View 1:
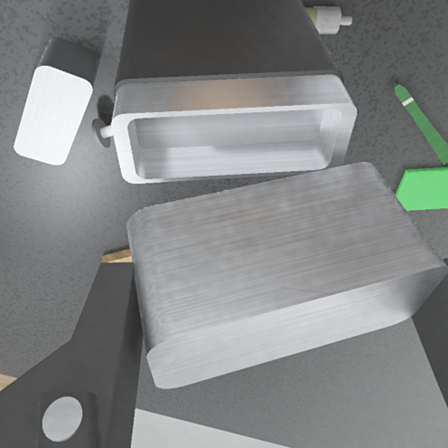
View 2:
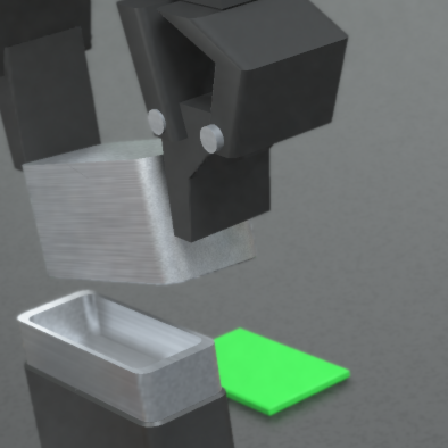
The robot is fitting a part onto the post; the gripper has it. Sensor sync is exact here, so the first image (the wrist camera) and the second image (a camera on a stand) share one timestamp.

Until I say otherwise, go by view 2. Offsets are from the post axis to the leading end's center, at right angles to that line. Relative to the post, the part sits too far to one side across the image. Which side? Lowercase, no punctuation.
right

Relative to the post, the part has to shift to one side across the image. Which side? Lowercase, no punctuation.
left

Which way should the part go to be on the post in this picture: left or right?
left

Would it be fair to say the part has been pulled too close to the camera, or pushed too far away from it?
pushed

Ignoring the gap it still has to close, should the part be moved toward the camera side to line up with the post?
Yes

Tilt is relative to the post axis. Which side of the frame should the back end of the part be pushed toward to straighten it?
Right

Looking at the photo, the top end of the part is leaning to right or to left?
left

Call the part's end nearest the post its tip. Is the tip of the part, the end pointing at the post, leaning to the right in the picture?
Yes

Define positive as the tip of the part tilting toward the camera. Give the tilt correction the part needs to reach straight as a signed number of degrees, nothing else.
-11
